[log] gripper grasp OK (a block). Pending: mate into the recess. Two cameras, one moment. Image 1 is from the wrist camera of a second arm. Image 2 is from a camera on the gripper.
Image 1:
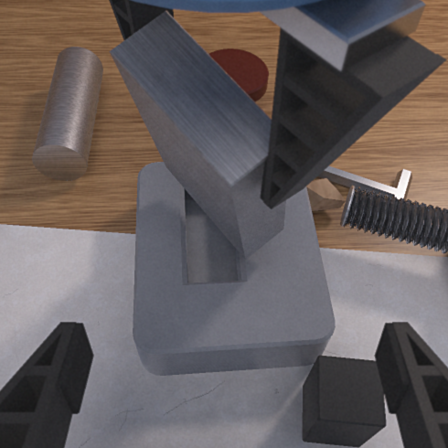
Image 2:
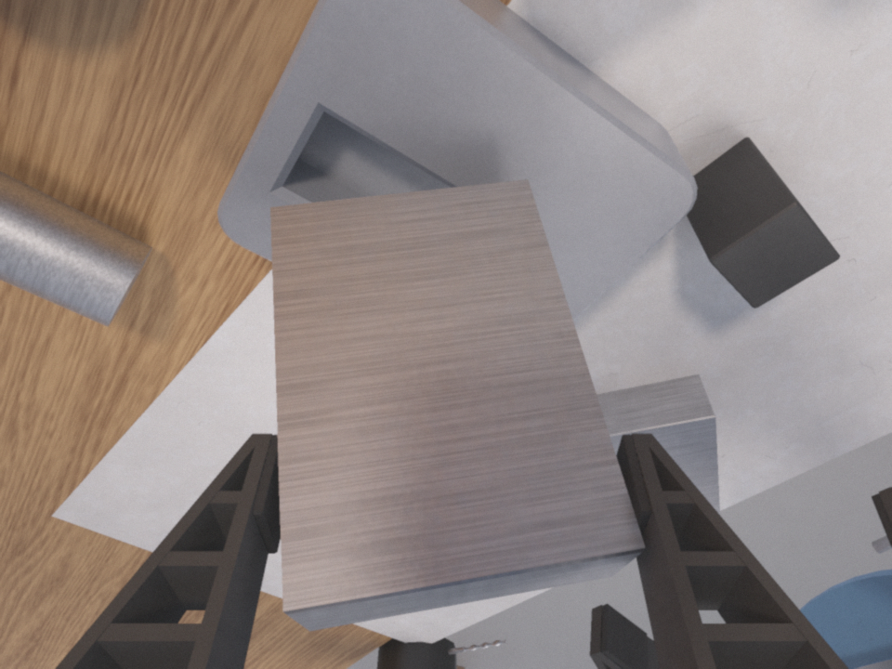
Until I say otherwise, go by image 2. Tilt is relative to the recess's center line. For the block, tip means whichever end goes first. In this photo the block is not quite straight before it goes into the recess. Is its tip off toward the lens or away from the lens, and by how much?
Toward the lens, 15°

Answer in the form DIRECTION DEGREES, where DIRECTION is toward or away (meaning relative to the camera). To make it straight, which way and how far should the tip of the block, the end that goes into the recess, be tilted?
away 15

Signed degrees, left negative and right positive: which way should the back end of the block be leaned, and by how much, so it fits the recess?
-12°

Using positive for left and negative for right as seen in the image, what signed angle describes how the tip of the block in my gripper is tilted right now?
12°

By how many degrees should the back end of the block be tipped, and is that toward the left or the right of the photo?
12°, toward the left.

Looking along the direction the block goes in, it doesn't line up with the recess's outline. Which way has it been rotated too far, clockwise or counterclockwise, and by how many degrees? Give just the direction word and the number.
counterclockwise 34

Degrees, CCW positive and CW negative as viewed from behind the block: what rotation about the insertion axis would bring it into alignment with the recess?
-34°

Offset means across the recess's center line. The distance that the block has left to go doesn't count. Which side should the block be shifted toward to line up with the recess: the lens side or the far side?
the far side
